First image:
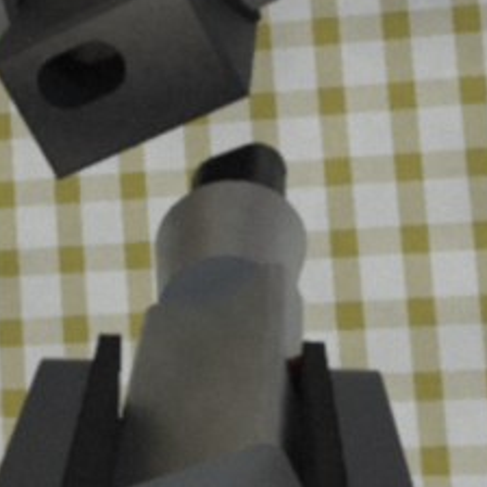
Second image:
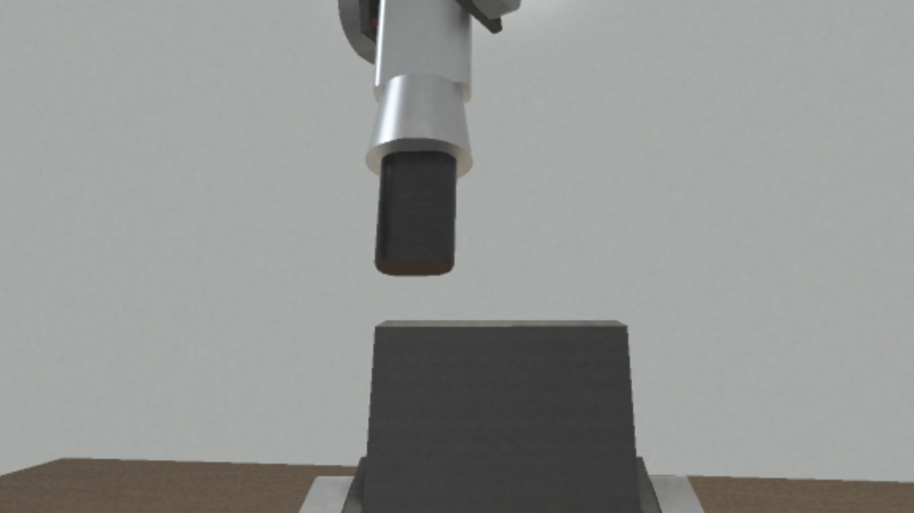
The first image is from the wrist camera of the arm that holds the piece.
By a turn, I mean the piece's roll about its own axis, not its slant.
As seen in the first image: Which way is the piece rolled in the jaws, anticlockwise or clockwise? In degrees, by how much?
Anticlockwise, 26°
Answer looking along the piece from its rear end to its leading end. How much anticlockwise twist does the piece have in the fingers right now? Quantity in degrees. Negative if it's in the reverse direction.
26
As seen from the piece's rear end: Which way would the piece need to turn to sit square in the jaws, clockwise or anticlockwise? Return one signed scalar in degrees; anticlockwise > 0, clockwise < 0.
-26
